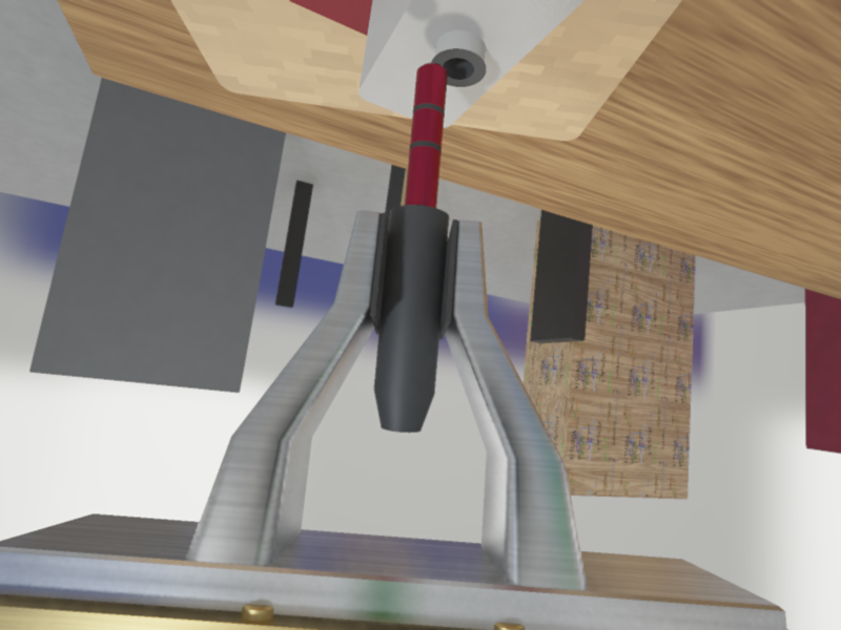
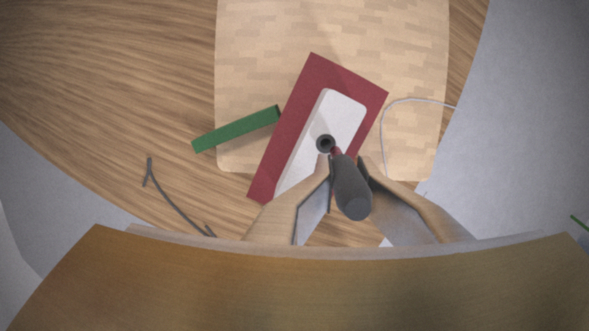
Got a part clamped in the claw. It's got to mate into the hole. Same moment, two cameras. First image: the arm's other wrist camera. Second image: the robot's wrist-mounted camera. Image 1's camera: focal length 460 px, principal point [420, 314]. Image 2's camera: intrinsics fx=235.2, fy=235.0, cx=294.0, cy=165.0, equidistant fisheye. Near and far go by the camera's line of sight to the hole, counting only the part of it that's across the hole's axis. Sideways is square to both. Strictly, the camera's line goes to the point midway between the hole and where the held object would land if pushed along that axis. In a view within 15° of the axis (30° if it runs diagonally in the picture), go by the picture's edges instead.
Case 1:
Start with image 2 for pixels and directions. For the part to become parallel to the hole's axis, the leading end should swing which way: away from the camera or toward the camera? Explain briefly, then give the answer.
If it were straight, the part would be seen about 18° from end-on
It's seen about 14° from end-on
Its rear end leans 18 - 14 = 4° toward the camera, so its leading end points away from the camera
Answer: Toward
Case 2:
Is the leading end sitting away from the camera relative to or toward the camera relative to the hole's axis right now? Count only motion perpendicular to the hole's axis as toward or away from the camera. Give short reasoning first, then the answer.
Image 2: leading end at [335, 150], hole at [325, 143]
Image 1: leading end at [432, 69], hole at [458, 68]
Let g be the gap along the axis, d the offset away from image 2's camera, and s the offset to the right in image 2
s ≈ 3.4 mm
In image 2 it looks 5.5 mm out along the axis: 0.27 g + 0.96 d - 0.04 s = 5.5
In image 1 it looks 0.6 mm out along the axis: 0.8 g - 0.56 d + 0.23 s = 0.6
Solving: g = 3.2 mm, d = 5.0 mm
Answer: Away
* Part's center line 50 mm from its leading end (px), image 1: [410, 316]
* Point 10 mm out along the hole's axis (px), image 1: [452, 112]
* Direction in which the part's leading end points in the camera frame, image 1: [0.09, -0.99, 0.09]
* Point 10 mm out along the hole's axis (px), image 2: [327, 148]
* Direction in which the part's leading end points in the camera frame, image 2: [0.07, -0.29, 0.95]
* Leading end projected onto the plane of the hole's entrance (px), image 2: [334, 149]
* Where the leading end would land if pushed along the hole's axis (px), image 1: [434, 55]
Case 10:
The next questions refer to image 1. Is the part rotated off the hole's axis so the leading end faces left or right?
Left
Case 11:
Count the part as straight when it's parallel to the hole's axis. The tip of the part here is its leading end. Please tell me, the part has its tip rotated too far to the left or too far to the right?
Too far to the left.
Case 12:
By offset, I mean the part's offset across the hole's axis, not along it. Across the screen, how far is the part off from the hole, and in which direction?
5.2 mm to the left
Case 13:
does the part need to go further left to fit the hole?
no
